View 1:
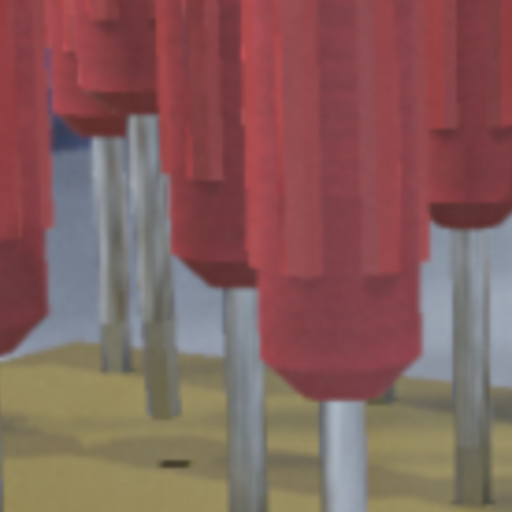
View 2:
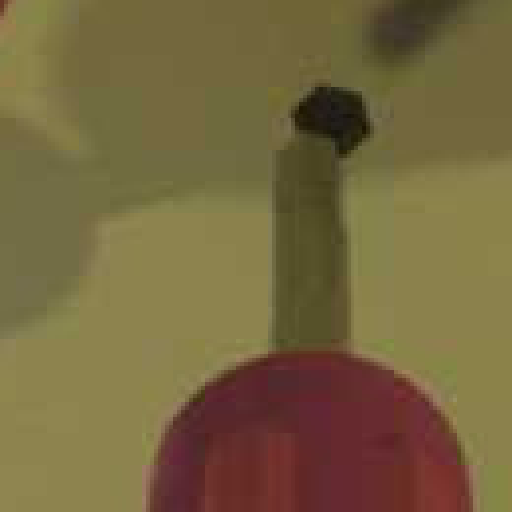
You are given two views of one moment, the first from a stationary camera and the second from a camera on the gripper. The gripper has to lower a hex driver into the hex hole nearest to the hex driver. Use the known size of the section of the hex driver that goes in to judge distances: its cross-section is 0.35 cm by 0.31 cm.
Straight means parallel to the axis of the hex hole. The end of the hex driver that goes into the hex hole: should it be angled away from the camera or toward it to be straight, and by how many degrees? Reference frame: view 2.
Away from the camera, 3°
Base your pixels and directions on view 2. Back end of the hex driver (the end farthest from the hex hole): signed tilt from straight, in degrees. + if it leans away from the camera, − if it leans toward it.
3°
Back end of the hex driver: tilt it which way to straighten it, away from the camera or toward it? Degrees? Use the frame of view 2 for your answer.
Toward the camera, 3°
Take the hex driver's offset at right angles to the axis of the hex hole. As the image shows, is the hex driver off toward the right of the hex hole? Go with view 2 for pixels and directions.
No
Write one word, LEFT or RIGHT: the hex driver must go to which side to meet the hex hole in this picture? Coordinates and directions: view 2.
RIGHT
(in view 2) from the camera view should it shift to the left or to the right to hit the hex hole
to the right
